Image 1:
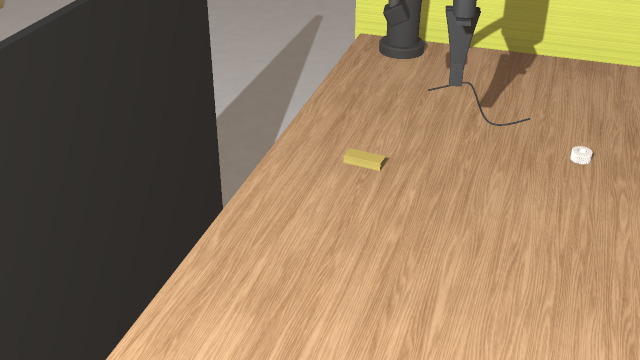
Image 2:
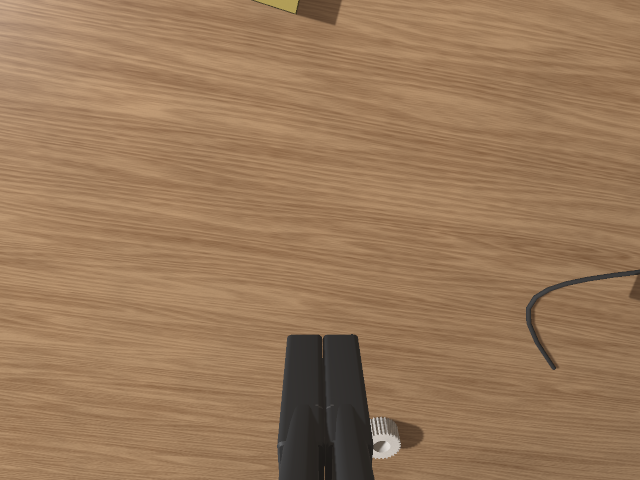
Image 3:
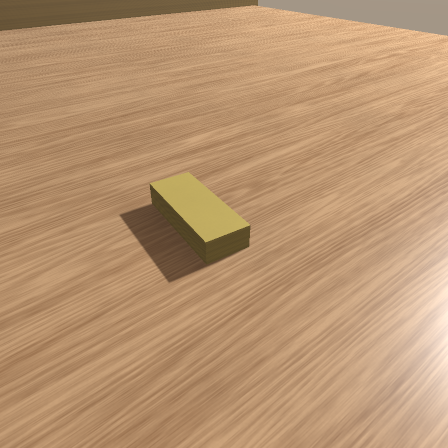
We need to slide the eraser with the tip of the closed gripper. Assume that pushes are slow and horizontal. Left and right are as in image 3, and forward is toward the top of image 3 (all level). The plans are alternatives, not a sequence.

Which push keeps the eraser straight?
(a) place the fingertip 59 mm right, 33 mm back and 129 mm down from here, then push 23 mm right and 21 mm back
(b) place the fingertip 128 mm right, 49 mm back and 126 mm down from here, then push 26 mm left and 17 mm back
(a)
